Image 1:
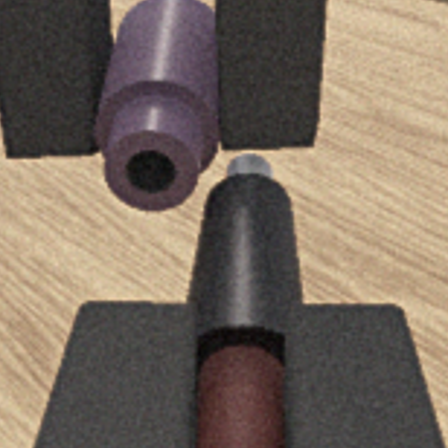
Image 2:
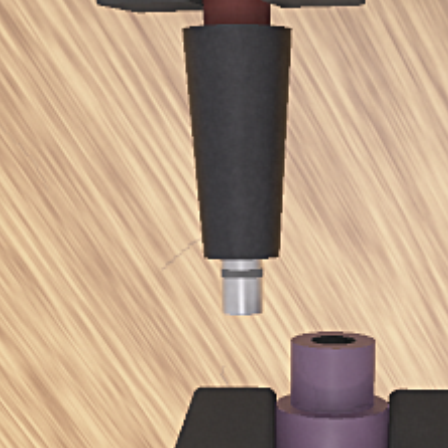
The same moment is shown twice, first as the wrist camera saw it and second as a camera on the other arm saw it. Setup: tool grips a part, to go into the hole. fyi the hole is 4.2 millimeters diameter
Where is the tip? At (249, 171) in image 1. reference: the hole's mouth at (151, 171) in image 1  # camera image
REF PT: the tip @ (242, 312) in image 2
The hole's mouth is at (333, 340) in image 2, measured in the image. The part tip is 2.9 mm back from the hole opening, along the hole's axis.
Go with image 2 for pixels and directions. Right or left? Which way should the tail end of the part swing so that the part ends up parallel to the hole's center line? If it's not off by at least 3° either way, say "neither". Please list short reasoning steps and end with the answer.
Tip at (242, 312)
20 mm back along its center line: (238, 102)
If it were straight, that would be at (242, 102)
The difference has a component of 4.4 px left
At about 10.71 px/mm, that's 4.4 / 10.71 = 0.4 mm
Its tail end leans asin(0.4 / 20) = 1° that way, so its tip points right
Answer: neither
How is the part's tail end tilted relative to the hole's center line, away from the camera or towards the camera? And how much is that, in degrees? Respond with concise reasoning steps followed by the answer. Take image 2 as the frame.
If it were straight, the part would be seen about 79° from end-on
It's seen about 83° from end-on
Its tail end leans 83 - 79 = 4° away from the camera, so its tip points towards the camera
Answer: away, 4°
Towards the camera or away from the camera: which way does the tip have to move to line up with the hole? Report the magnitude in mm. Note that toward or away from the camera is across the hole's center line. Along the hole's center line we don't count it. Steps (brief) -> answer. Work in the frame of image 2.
Image 2: tip at (242, 312), hole at (333, 340)
Image 1: tip at (249, 171), hole at (151, 171)
Let g be the gap along the axis, d the offset away from image 2's camera, and s the offset to the right in image 2
s ≈ -8.8 mm
In image 2 it looks 2.5 mm out along the axis: 0.98 g + 0.21 d + 0.01 s = 2.5
In image 1 it looks -1.4 mm out along the axis: 0.52 g + 0.82 d + 0.23 s = -1.4
Solving: g = 2.9 mm, d = -1.1 mm
Answer: away, 1.1 mm
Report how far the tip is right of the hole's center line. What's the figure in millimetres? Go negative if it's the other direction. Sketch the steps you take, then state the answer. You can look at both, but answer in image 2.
Tip at (242, 312), hole at (333, 340)
Gap along the axis ≈ 2.9 mm
Pushed straight in, it lands at (242, 341)
Its miss has a component of 90.4 px left
Scale that way ≈ 10.27 px/mm
Offset = 90.4 / 10.27 = 8.8 mm
Answer: -8.8
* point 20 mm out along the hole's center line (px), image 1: (127, 305)
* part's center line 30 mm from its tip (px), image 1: (241, 408)
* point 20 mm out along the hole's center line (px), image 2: (336, 134)
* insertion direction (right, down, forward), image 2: [-0.02, 0.98, 0.21]
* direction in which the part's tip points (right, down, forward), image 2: [0.01, 0.99, 0.15]
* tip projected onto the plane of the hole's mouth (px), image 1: (251, 154)
